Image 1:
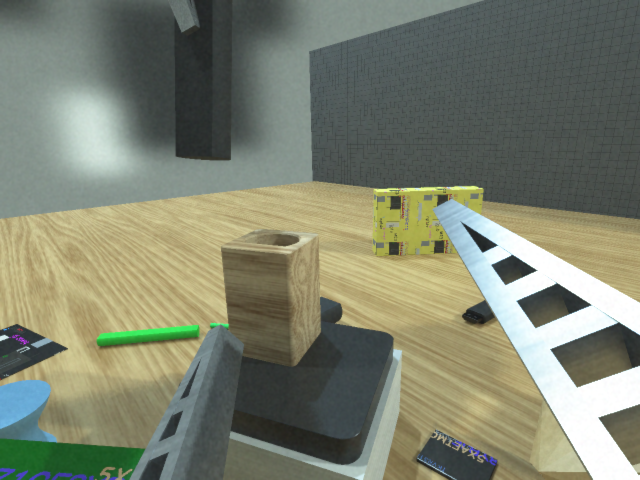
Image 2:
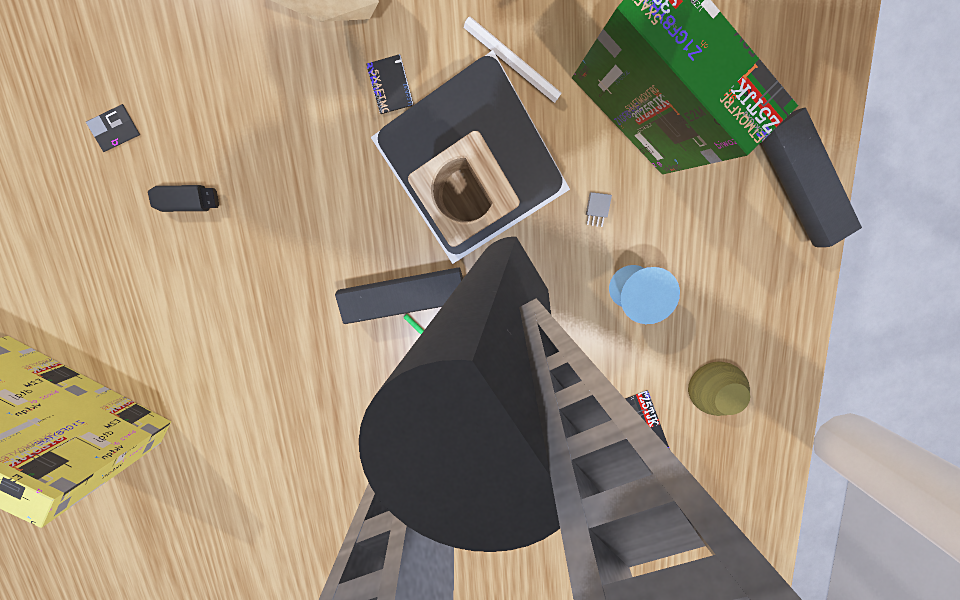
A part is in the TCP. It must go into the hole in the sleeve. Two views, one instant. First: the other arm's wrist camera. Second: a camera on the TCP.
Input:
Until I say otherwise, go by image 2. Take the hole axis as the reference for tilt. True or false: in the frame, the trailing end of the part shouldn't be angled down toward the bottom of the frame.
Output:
True

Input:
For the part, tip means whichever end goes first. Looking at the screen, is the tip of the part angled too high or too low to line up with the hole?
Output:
Too high

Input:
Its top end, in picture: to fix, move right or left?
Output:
right

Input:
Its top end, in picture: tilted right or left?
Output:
left

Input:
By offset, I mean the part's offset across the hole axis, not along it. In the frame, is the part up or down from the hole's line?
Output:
It's down from the line in the frame.

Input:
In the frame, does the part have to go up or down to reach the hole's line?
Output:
It has to go up in the frame.

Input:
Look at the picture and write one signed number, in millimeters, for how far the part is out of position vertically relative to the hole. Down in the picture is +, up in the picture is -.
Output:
+30.7 mm

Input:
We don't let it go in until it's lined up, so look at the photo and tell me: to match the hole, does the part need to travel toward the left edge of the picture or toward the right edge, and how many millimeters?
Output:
Toward the left edge, 19.3 mm
